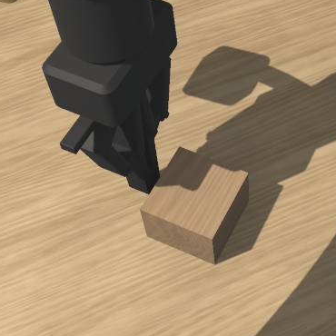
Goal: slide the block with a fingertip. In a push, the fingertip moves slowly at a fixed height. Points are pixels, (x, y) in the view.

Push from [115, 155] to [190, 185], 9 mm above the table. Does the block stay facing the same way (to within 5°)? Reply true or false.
false
